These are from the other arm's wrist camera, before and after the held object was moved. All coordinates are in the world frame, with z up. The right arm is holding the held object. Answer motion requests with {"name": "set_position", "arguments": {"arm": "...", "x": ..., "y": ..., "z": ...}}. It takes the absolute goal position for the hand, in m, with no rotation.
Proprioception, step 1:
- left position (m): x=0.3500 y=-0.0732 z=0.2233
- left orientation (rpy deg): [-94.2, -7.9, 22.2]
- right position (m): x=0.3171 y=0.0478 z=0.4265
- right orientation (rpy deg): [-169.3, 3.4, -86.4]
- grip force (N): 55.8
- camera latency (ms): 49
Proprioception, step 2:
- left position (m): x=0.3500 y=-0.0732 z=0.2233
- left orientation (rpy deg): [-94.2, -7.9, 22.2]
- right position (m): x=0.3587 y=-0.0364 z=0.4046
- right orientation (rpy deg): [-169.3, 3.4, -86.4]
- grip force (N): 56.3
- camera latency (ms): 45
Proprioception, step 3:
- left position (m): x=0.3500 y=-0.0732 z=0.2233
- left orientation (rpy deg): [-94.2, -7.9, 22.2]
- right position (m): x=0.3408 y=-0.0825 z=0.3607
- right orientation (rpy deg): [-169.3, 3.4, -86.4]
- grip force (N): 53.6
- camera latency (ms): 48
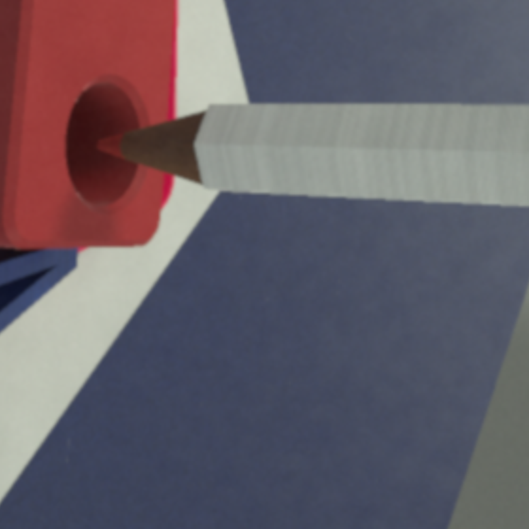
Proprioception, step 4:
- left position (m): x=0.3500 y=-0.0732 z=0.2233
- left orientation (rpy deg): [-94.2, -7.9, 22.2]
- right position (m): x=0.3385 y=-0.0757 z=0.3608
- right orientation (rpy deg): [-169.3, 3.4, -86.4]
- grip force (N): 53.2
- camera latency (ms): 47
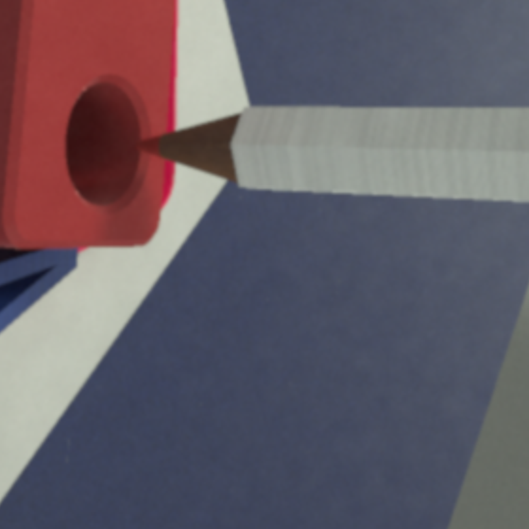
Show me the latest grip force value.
53.2 N
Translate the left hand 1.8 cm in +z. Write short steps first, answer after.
Now at x=0.3500 y=-0.0732 z=0.2233
Move by x=0.0000 y=0.0000 z=0.0180
x: 0.3500 + 0.0000 = 0.3500
y: -0.0732 + 0.0000 = -0.0732
z: 0.2233 + 0.0180 = 0.2413
=> {"name": "set_position", "arguments": {"arm": "left", "x": 0.3500, "y": -0.0732, "z": 0.2413}}
